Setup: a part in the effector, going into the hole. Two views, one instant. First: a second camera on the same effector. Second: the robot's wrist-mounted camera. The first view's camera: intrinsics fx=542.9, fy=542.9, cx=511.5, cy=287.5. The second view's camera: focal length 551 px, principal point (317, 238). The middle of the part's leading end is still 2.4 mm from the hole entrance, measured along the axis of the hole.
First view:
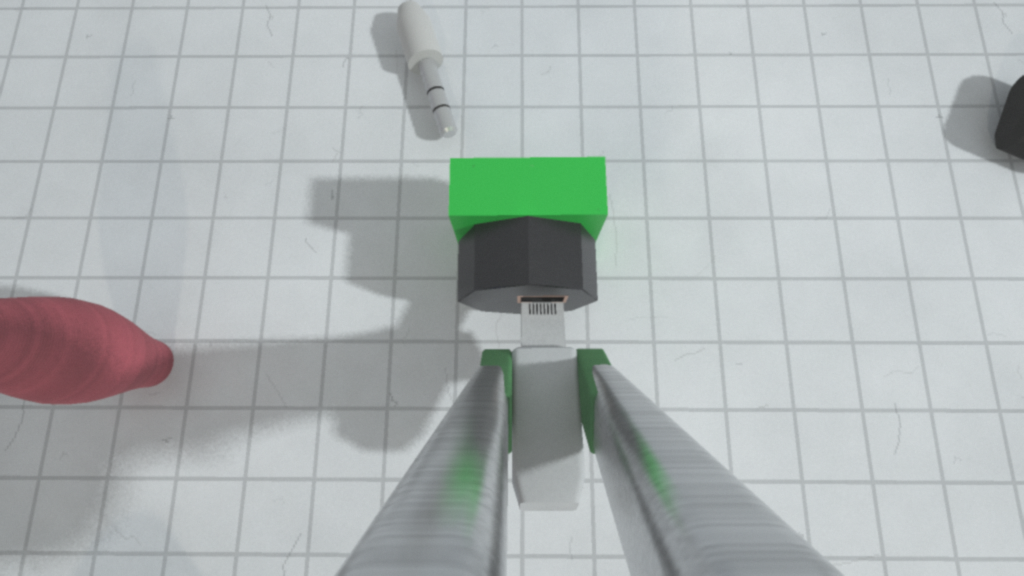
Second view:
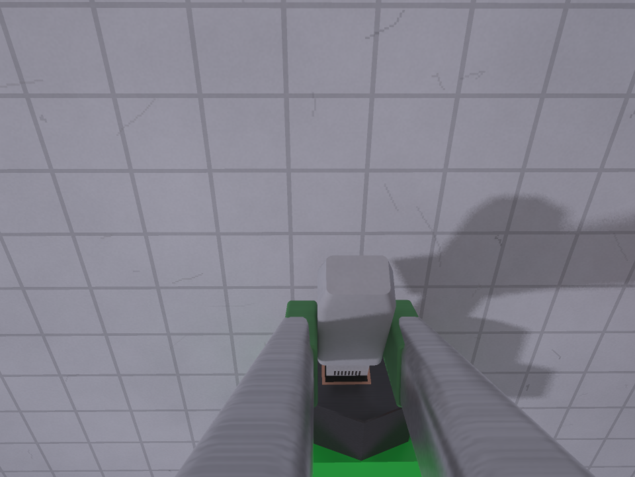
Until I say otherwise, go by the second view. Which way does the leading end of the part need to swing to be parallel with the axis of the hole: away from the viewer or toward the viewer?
toward
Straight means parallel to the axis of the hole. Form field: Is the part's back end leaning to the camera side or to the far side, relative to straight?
The back end leans 19.5° to the camera side.
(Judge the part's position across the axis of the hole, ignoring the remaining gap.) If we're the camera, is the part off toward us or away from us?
away from us
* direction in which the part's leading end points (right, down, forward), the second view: [0.00, 0.55, 0.84]
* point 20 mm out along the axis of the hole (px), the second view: (347, 323)
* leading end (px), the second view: (346, 364)
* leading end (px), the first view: (541, 308)
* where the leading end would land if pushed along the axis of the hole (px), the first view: (541, 299)
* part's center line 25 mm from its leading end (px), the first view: (544, 391)
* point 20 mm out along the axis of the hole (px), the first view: (543, 370)
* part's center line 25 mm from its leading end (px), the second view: (350, 329)
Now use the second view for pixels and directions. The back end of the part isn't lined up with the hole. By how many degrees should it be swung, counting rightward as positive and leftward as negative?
-1.7°
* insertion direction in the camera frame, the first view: [0.00, -0.97, 0.23]
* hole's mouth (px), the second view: (345, 371)
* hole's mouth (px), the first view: (542, 299)
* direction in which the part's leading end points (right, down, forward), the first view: [0.00, -0.84, 0.55]
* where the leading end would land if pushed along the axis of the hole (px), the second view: (346, 370)
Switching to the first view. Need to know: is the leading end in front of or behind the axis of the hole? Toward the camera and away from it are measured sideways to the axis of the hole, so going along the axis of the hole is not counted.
behind
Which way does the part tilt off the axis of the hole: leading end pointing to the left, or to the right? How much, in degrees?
0.9° left
